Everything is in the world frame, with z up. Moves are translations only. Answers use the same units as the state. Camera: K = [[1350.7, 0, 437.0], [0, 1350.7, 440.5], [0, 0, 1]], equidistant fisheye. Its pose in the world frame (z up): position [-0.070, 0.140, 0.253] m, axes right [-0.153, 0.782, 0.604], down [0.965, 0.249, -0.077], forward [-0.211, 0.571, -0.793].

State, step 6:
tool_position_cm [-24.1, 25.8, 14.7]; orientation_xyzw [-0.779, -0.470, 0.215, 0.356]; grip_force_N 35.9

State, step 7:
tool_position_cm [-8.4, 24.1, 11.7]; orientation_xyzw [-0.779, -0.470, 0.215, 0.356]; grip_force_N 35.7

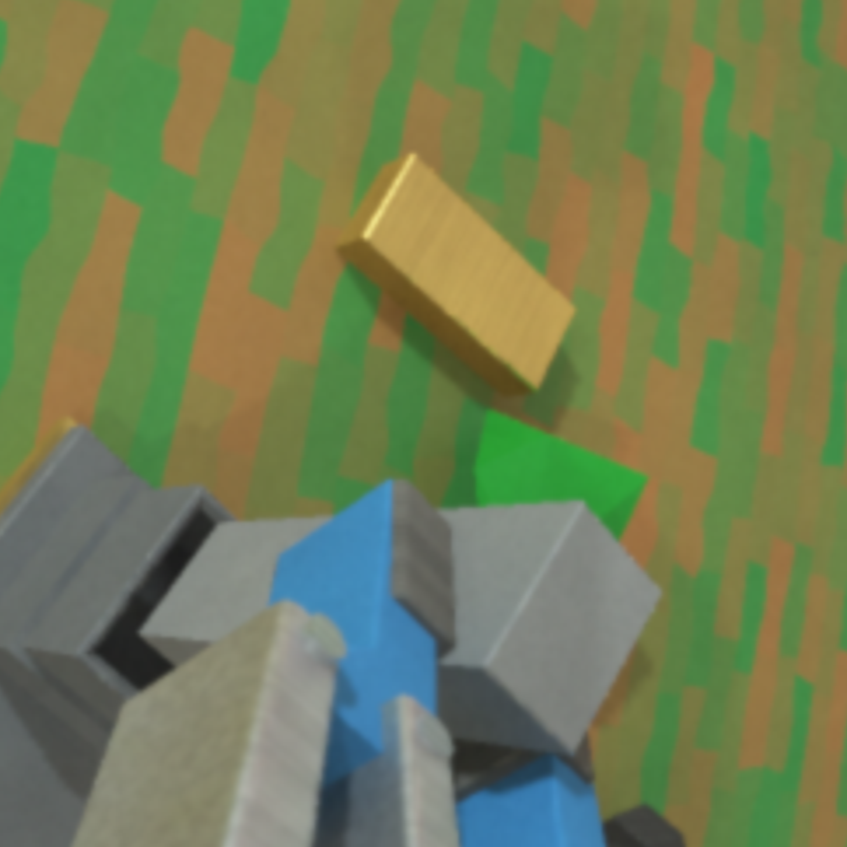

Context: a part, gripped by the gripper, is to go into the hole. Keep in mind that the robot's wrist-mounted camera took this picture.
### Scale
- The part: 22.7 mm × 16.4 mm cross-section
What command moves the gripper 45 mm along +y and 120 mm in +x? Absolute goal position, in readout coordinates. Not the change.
[3.6, 28.6, 11.7]
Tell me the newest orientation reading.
[-0.779, -0.470, 0.215, 0.356]
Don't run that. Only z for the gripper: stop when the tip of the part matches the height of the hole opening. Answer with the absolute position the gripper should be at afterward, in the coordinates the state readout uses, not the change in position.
[-8.4, 24.1, 11.7]
